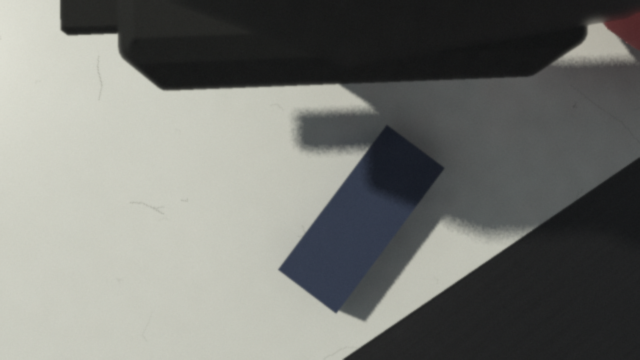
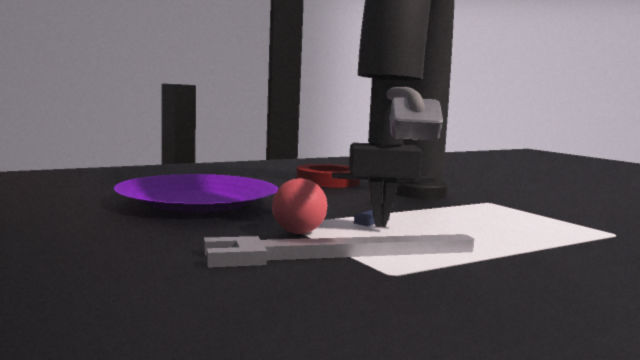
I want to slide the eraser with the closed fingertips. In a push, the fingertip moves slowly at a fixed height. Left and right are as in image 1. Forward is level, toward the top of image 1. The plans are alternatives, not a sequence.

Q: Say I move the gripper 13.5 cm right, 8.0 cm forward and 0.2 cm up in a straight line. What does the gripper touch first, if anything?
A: The ball

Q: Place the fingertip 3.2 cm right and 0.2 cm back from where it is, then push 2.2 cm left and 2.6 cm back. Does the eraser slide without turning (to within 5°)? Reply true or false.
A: false

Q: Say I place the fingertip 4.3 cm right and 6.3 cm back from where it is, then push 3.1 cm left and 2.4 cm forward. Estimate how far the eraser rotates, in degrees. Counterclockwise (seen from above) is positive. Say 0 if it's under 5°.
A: 36
